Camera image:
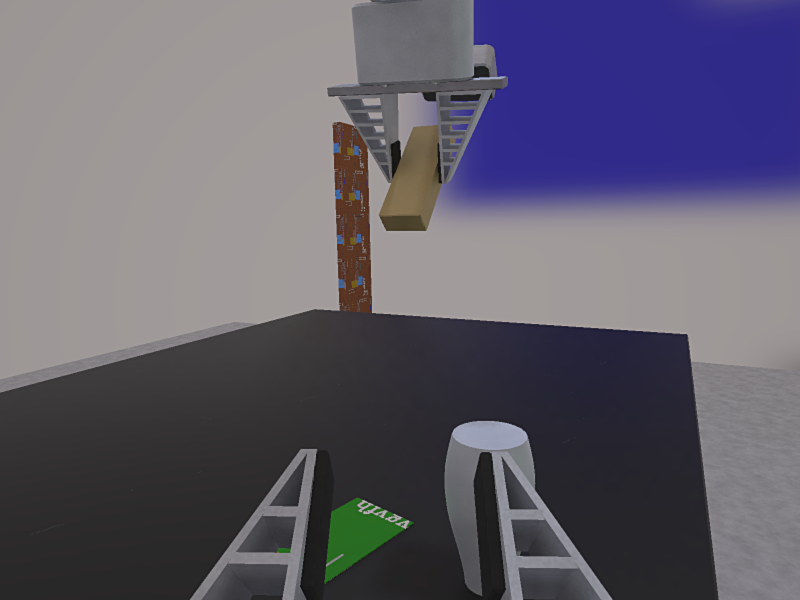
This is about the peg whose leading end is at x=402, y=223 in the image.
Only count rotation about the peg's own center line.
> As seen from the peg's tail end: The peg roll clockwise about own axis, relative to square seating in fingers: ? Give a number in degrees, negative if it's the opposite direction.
6
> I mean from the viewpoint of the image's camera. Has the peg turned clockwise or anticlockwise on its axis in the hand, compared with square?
Anticlockwise
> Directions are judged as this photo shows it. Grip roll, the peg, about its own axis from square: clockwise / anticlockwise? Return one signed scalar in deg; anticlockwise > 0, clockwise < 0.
6
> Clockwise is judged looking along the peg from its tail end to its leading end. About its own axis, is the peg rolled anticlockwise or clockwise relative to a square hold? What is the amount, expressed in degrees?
6 degrees clockwise
